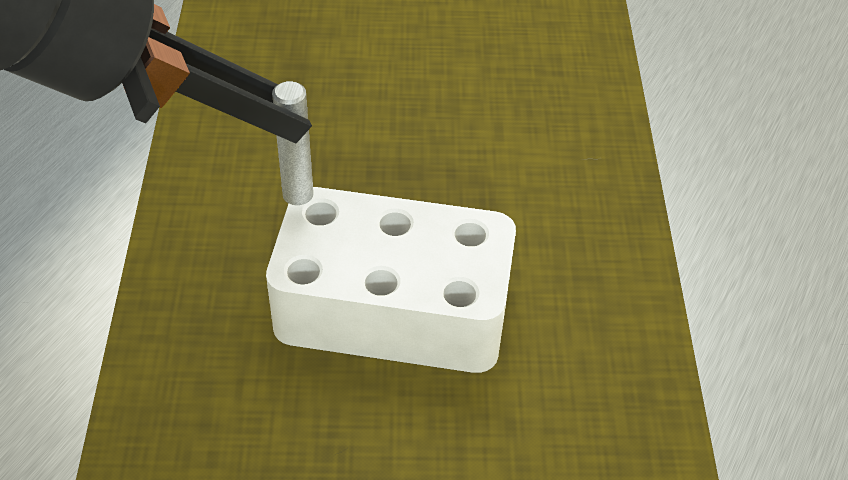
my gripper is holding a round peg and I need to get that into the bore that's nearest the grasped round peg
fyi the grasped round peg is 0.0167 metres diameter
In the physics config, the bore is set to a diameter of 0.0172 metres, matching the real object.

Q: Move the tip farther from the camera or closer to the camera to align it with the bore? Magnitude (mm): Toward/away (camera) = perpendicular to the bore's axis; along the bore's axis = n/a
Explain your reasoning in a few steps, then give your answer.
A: Tip at (298, 195), bore at (320, 211)
Gap along the axis ≈ 10.6 mm
Pushed straight in, it lands at (299, 209)
Its miss has a component of 4.5 px farther from the camera
Scale that way ≈ 1.35 px/mm
Offset = 4.5 / 1.35 = 3.3 mm
So: 3.3 mm closer
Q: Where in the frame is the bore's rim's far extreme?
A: (319, 200)
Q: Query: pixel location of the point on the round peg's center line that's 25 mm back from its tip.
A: (295, 163)
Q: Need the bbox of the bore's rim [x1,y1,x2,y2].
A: [305, 200, 336, 223]
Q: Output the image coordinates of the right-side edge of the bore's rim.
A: (336, 210)
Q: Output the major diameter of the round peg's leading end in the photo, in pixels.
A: 25
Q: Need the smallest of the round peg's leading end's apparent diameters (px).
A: 18
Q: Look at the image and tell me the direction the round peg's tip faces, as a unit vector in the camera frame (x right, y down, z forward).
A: [-0.03, 0.65, 0.76]
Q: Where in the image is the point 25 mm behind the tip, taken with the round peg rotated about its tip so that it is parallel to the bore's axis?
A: (295, 163)
